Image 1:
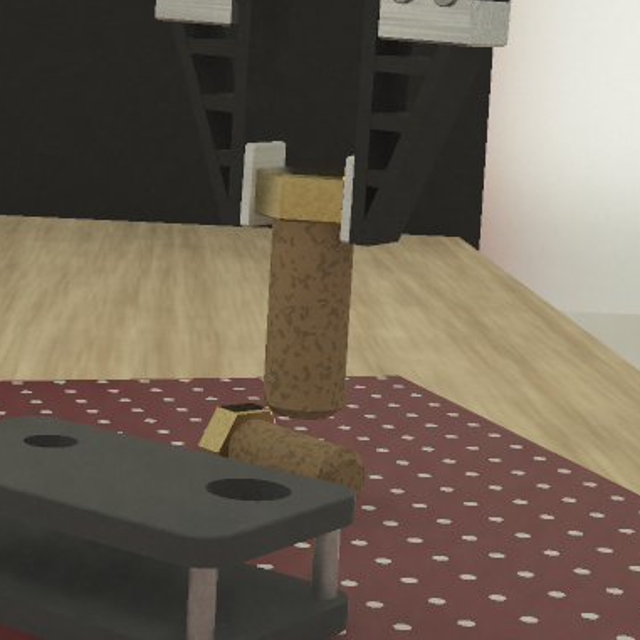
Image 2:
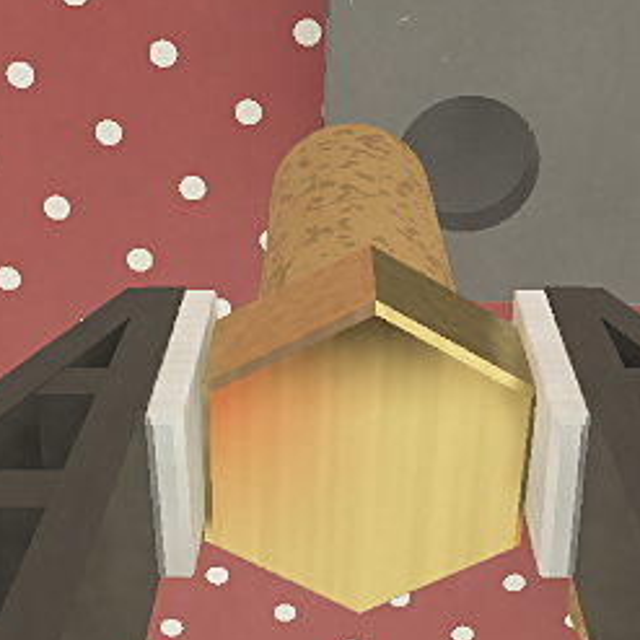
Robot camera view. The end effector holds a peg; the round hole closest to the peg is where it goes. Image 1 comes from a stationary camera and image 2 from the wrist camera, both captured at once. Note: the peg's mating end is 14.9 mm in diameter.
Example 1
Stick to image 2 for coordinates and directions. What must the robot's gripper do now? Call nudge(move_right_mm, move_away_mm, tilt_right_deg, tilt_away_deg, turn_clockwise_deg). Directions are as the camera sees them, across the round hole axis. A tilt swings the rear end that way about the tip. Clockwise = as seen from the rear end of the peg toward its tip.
nudge(12.4, 6.9, 0, 0, 0)
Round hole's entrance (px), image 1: [248, 489]
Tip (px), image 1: [302, 413]
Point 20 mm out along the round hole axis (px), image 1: [253, 386]
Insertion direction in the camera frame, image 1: [-0.05, 0.99, 0.12]
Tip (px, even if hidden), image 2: [350, 191]
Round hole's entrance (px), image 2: [467, 165]
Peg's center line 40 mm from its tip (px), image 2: [365, 428]
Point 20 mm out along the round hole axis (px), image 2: [492, 237]
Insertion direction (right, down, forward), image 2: [-0.03, -0.39, 0.92]
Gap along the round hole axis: 18 mm
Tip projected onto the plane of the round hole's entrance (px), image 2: [346, 132]
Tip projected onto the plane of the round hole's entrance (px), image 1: [297, 507]
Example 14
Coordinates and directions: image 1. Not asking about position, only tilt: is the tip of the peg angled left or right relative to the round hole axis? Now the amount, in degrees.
0°
